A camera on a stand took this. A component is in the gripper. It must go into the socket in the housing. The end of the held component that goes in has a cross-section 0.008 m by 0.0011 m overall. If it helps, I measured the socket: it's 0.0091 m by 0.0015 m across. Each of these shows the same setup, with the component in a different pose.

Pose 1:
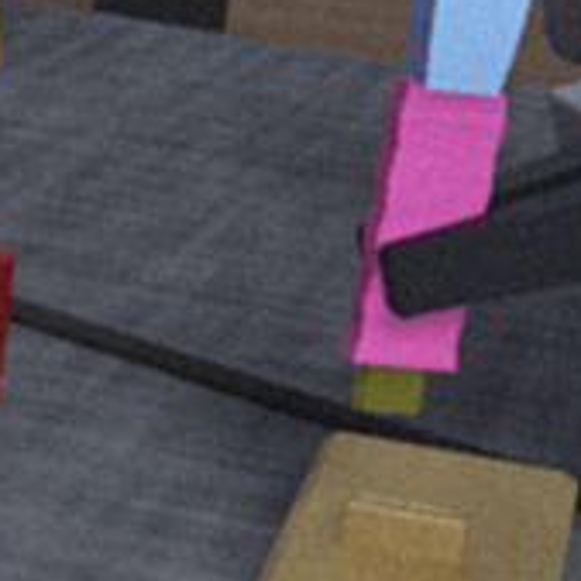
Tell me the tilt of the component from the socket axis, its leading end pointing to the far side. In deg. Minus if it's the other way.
-2
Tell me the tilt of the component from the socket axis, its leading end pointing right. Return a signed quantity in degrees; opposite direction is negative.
-2
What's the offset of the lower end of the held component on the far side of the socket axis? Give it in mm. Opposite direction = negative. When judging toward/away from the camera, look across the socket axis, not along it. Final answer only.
-4.4
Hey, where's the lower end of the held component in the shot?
[388, 410]

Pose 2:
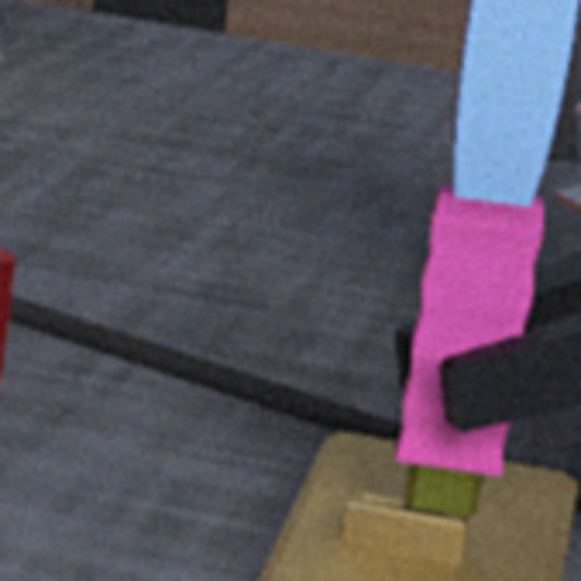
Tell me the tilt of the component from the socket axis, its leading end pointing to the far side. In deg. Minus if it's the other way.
0
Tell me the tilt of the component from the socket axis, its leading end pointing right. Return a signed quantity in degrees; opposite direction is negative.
0
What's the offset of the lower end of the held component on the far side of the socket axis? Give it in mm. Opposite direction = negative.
-0.2
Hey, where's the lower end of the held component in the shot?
[440, 510]

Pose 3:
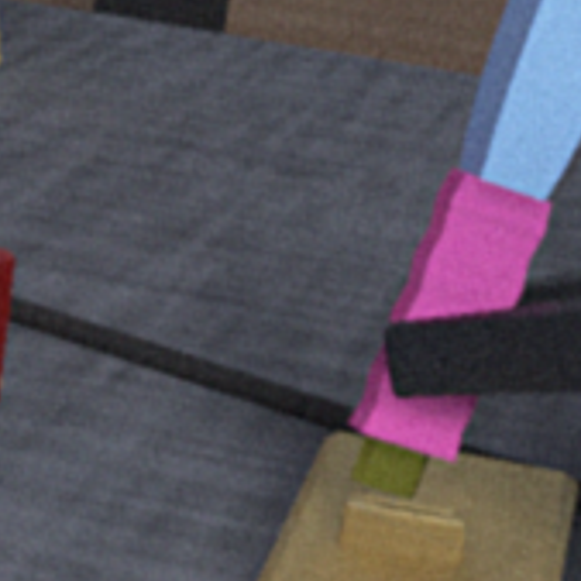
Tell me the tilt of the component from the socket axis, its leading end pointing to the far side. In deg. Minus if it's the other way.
-11
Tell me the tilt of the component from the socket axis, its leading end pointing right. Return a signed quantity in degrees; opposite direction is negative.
-12
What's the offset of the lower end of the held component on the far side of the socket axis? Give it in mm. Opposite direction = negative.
+0.4
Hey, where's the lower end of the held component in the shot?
[383, 490]

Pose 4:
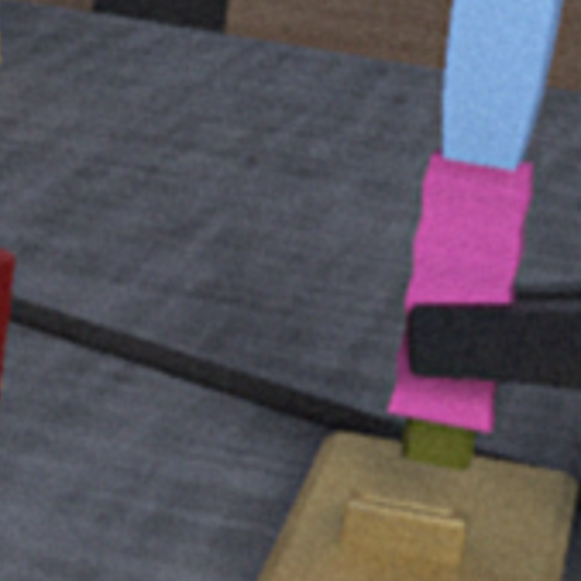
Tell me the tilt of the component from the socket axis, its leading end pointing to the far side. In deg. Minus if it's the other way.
0
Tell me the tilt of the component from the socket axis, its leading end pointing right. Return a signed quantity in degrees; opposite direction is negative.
0
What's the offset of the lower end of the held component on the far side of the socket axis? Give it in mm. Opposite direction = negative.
+12.7
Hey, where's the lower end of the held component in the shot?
[434, 464]

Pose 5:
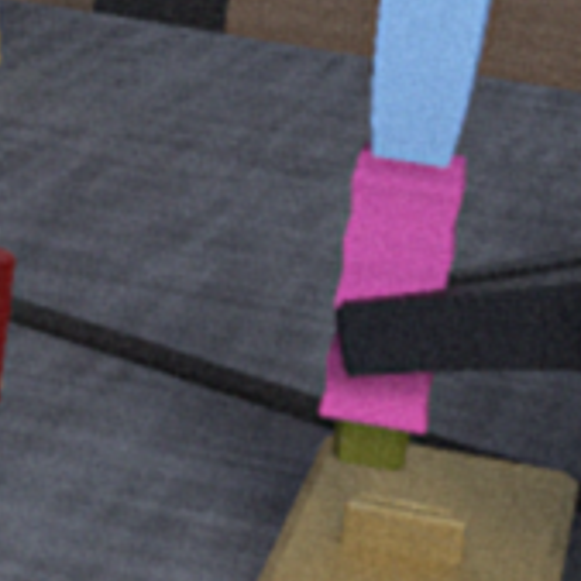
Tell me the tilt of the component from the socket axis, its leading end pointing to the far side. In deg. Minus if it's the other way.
+4
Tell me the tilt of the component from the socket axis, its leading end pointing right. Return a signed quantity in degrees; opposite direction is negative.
0
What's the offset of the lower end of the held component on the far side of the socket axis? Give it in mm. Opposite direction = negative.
+0.4
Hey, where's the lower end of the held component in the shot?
[366, 465]

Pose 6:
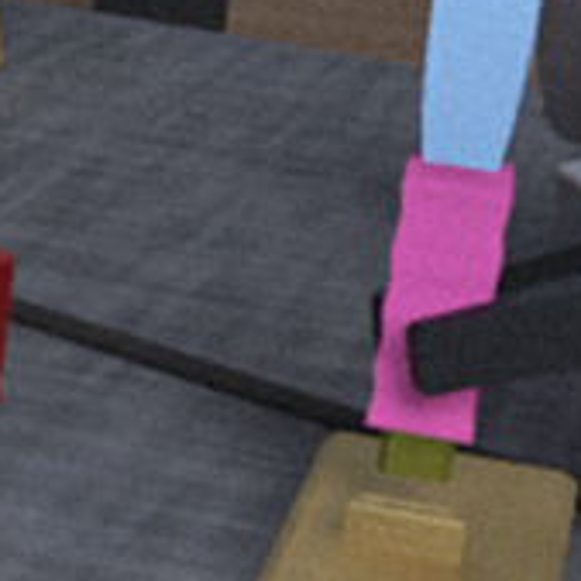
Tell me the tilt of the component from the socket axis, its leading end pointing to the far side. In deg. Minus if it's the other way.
0
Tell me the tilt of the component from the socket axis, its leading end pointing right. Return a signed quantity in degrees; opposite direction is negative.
0
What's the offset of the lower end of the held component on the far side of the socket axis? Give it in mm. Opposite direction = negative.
+0.2
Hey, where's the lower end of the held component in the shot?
[412, 477]
